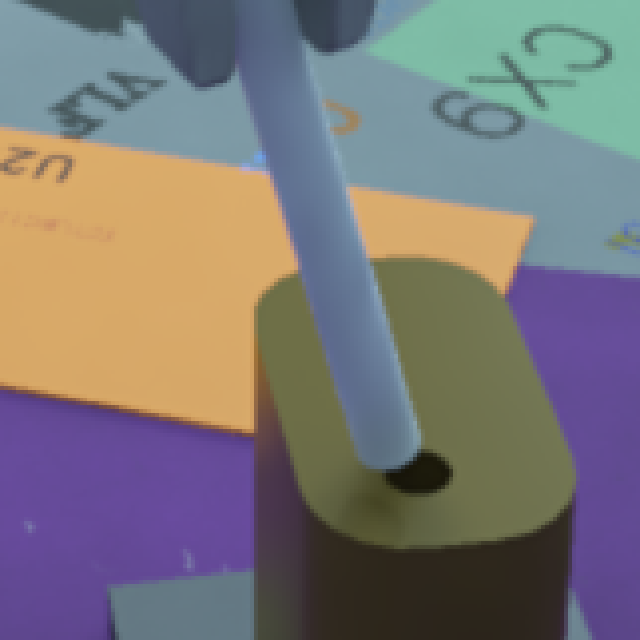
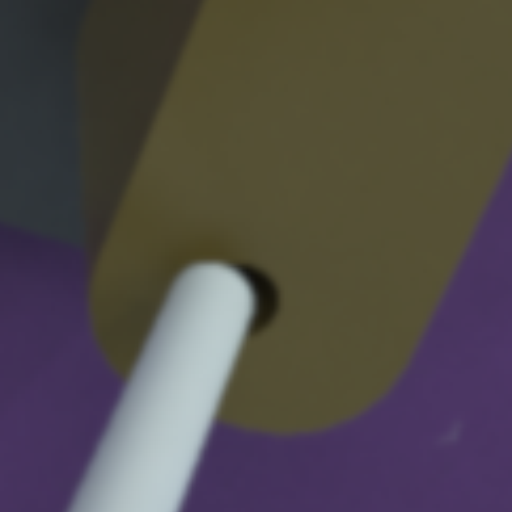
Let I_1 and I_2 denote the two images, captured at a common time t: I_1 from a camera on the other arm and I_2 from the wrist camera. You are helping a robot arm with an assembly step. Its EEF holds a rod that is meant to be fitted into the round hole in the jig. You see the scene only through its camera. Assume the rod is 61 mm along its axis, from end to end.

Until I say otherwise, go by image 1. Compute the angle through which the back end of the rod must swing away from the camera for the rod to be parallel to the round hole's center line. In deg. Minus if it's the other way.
8
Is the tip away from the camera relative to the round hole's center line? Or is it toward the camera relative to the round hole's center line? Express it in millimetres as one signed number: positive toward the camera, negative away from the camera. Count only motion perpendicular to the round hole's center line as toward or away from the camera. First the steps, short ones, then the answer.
Image 1: tip at [388, 445], round hole at [417, 472]
Image 2: tip at [211, 300], round hole at [236, 301]
Let g be the gap along the axis, d the offset away from image 1's camera, and s the offset to the right in image 1
s ≈ -2.6 mm
In image 1 it looks 2.2 mm out along the axis: 0.77 g + 0.63 d = 2.2
In image 2 it looks -0.4 mm out along the axis: 0.48 g - 0.62 d + 0.62 s = -0.4
Solving: g = 2.7 mm, d = 0.2 mm
Answer: -0.2
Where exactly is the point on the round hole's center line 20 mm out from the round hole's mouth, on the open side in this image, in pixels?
[423, 286]
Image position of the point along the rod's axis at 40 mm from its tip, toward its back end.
[284, 100]
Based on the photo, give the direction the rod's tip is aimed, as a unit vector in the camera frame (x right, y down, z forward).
[0.25, 0.80, 0.55]
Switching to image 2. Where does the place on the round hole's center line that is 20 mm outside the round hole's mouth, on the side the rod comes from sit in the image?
[264, 449]
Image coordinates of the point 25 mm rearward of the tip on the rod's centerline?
[135, 484]
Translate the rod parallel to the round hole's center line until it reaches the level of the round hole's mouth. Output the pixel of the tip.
[208, 283]
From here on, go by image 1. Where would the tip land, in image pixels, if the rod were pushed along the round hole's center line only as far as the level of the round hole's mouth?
[387, 469]
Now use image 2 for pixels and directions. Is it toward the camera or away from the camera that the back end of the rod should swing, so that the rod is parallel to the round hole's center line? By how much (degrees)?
away, 4 deg
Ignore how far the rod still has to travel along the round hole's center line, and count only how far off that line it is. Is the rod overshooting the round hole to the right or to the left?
left
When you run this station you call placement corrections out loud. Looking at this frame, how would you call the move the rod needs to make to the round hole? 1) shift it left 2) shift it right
2
